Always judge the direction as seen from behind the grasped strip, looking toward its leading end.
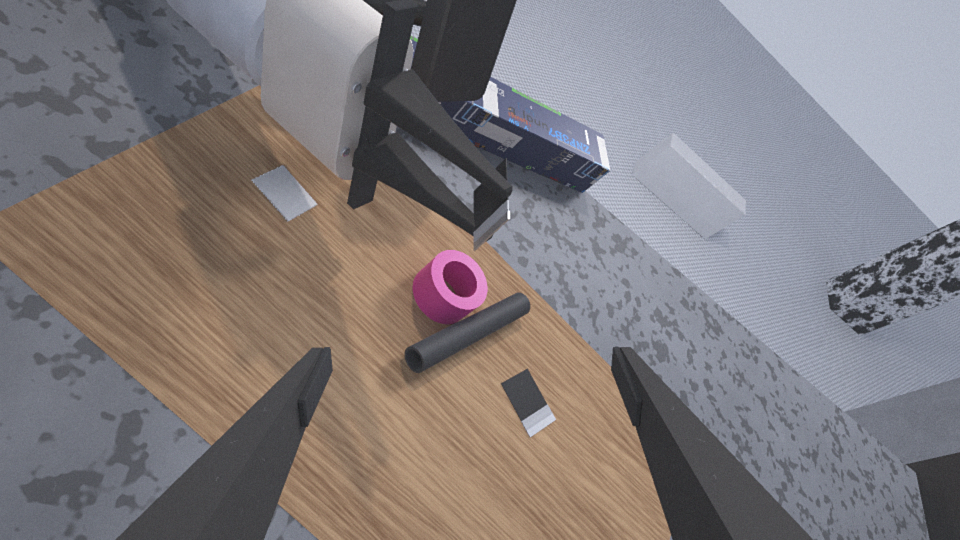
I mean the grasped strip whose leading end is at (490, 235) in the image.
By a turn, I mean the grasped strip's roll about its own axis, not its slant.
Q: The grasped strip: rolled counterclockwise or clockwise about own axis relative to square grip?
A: counterclockwise
